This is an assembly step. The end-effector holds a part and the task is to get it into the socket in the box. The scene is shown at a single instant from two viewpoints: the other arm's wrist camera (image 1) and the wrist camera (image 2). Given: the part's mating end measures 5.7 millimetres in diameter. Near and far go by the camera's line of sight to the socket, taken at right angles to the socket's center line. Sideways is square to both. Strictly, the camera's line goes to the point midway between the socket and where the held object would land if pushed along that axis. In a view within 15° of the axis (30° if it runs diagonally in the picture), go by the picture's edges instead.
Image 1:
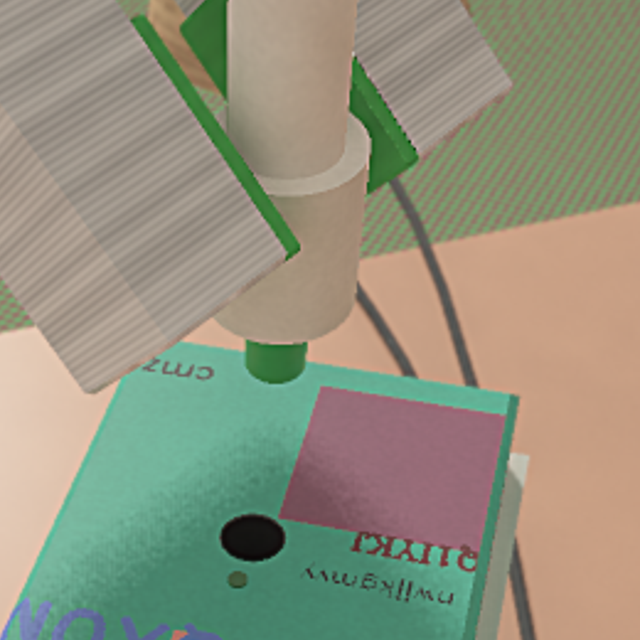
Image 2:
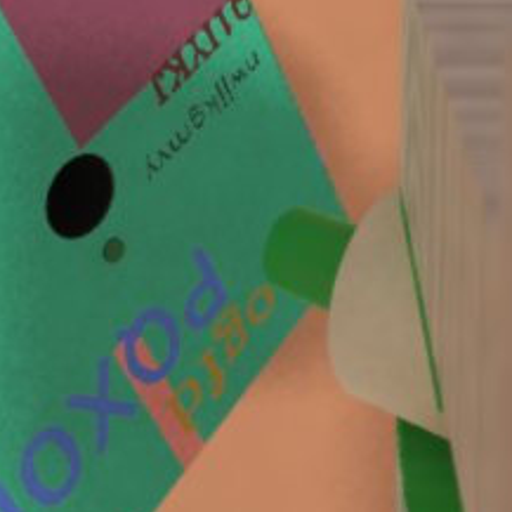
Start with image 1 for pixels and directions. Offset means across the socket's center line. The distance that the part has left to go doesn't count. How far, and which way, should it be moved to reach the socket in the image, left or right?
2.0 mm left
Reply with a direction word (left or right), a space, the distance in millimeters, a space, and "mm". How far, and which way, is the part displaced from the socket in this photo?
right 2.0 mm
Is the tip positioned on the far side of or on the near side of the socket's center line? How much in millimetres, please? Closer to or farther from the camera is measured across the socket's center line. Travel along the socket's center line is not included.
Far side, 1.0 mm
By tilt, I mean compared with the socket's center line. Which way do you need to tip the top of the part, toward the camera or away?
away
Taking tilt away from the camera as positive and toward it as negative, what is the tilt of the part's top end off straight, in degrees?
-4°
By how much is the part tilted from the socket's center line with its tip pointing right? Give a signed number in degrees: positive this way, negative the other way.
-1
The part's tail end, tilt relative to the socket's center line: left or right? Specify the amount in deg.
Right, 1 deg
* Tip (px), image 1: [275, 363]
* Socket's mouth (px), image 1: [252, 537]
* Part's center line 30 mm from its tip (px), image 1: [289, 78]
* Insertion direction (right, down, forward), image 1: [0.01, 0.68, 0.74]
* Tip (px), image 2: [289, 246]
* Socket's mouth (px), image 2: [81, 196]
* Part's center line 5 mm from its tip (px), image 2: [347, 269]
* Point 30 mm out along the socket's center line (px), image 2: [370, 317]
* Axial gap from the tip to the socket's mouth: 22.3 mm
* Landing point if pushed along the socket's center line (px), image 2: [88, 168]
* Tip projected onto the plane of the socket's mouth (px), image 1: [271, 530]
